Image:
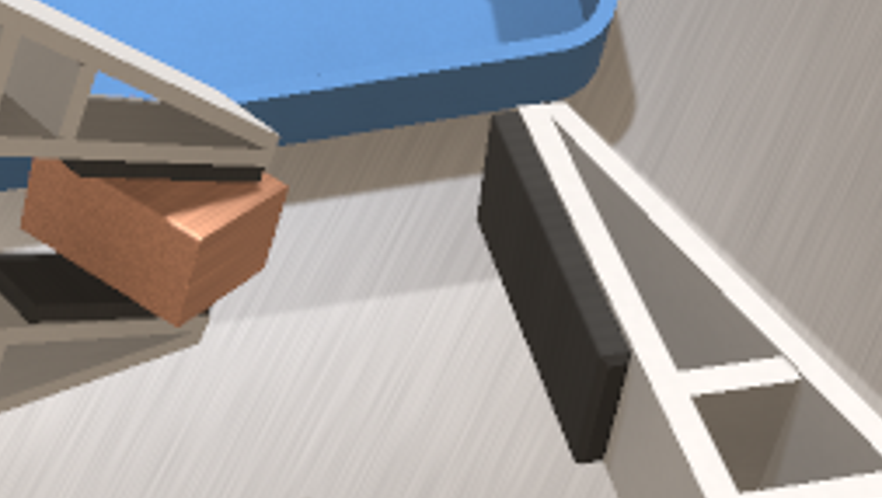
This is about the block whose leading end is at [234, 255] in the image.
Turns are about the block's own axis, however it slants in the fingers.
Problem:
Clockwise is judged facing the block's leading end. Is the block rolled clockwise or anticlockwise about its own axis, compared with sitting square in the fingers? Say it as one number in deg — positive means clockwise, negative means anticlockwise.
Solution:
-13.0

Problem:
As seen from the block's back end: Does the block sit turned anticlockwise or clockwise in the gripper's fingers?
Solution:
Clockwise
